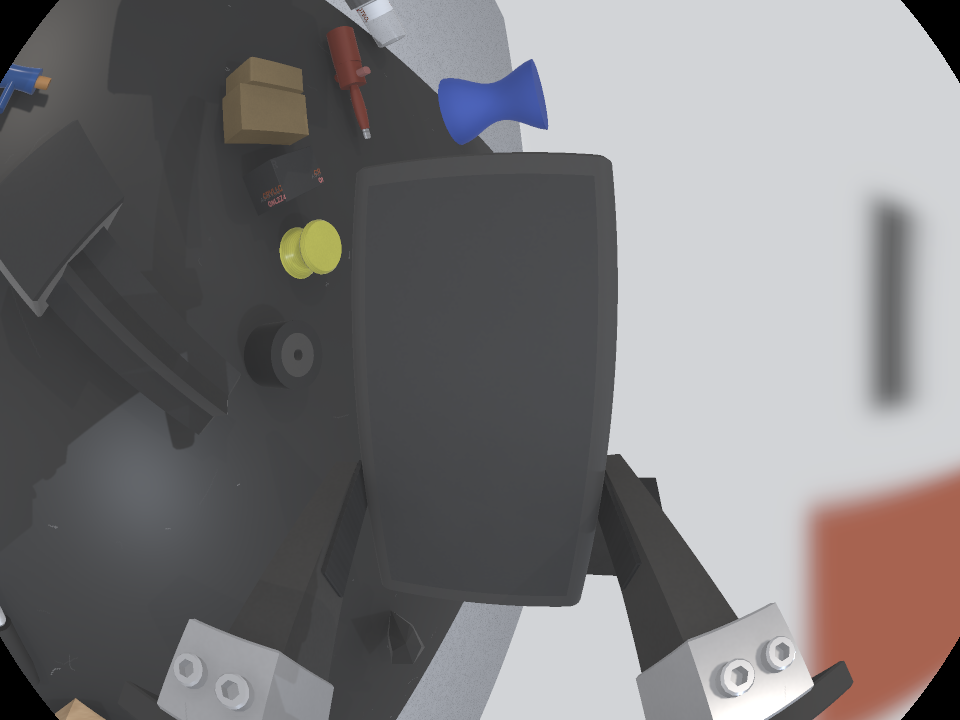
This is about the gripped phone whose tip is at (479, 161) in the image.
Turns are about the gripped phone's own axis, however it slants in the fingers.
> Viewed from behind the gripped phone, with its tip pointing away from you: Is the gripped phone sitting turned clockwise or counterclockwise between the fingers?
Counterclockwise
